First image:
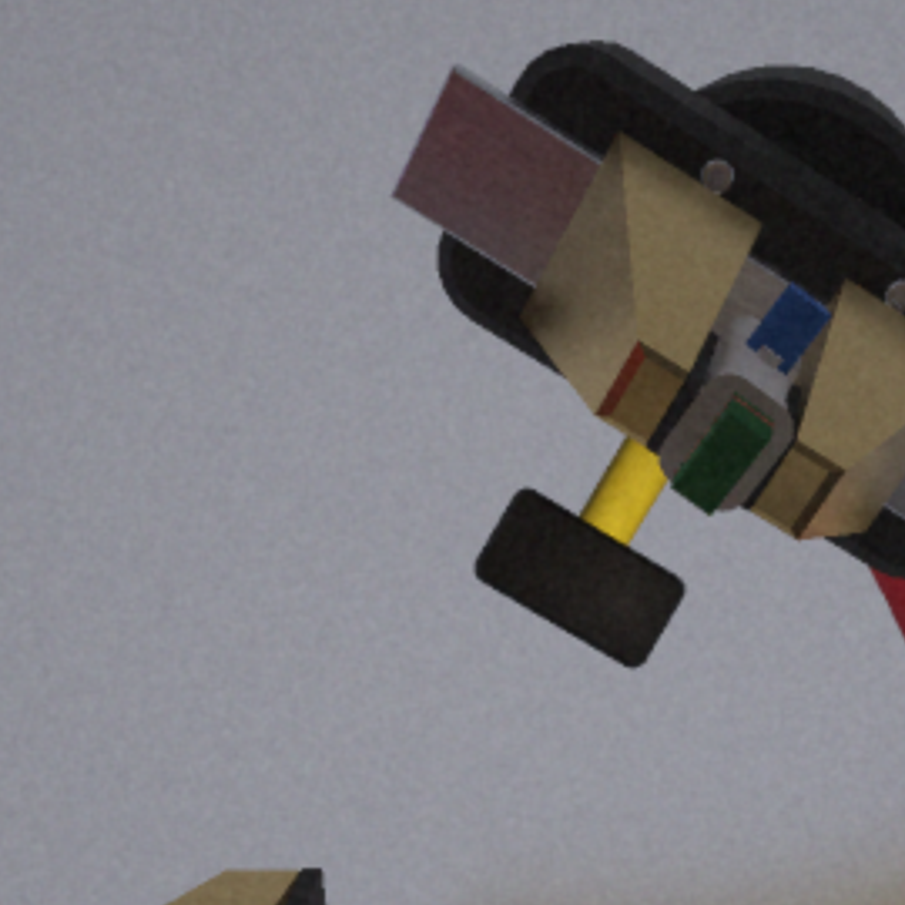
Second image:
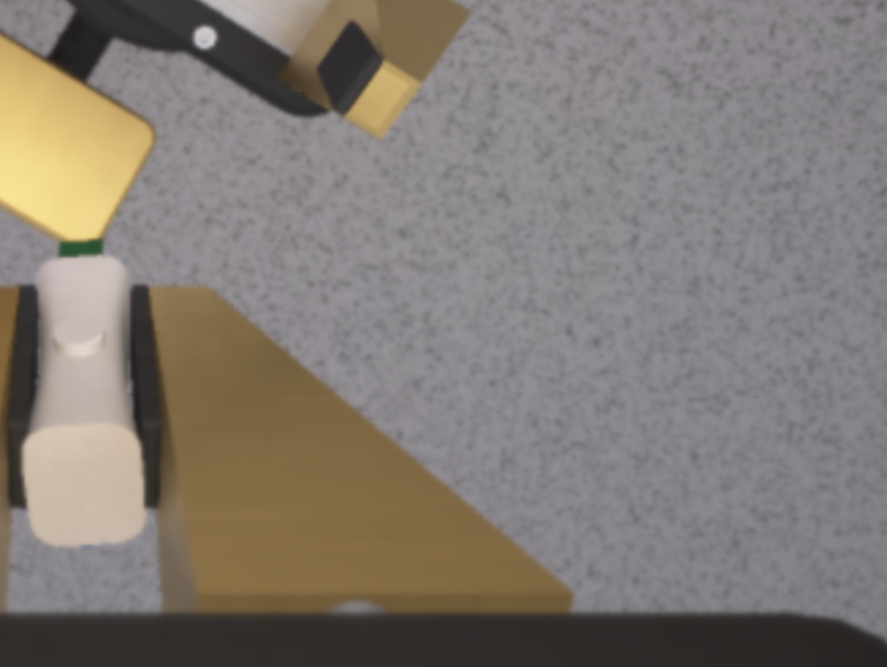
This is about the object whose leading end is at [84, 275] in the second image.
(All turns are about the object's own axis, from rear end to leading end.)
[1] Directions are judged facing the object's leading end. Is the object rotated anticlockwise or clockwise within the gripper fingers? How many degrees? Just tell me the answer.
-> Clockwise, 4.8 deg
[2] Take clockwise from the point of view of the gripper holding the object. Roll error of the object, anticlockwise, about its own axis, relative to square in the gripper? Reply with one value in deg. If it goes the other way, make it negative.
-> 4.8
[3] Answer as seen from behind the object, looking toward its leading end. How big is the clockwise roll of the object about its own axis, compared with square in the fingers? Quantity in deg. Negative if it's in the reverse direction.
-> -4.8
